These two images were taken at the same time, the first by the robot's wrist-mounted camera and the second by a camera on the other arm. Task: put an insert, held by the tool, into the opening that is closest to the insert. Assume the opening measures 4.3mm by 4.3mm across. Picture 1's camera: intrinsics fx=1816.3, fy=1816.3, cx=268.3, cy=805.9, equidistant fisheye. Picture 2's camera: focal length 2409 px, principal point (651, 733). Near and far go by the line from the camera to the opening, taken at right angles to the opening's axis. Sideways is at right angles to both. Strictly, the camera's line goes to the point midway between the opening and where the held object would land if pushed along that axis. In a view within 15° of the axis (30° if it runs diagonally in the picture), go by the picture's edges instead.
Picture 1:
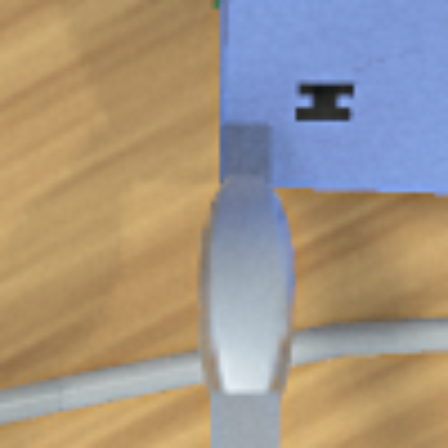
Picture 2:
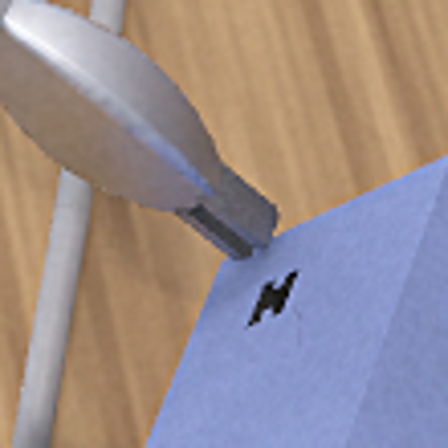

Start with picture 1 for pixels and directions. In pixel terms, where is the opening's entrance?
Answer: (324, 102)

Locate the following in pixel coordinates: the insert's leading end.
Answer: (246, 135)

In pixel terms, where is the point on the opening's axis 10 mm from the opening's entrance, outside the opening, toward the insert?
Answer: (329, 196)

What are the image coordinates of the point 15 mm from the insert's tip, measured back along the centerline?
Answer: (246, 287)

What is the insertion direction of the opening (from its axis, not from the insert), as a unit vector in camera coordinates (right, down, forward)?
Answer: [-0.01, -0.92, 0.38]

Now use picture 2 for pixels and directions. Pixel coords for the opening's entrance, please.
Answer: (273, 298)

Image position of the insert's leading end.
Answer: (261, 239)

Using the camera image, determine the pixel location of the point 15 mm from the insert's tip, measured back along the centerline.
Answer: (112, 118)

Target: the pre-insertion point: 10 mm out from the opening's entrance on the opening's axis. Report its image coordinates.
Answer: (175, 218)

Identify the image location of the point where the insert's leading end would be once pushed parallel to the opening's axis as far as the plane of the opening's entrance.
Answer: (274, 249)

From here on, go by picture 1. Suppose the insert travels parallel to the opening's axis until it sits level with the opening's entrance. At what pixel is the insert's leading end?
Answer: (246, 123)

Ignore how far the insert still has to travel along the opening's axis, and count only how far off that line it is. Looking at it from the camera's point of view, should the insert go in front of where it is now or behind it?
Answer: front

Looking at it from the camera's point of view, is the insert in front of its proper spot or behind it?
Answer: behind

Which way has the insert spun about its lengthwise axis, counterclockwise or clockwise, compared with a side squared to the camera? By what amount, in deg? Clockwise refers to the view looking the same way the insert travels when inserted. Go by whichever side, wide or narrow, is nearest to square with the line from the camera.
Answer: Can't tell exactly from this view: probably between 9° clockwise and 22° counterclockwise. A closer look or another angle would help.

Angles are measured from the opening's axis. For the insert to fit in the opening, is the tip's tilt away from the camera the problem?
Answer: No

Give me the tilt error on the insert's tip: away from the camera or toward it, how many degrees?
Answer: Toward the camera, 2°

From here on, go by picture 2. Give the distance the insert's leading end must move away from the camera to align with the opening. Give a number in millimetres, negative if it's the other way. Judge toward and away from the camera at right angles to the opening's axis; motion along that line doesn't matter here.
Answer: -5.9

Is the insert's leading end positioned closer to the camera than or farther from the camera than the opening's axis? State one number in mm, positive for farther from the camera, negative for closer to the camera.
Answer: 5.9
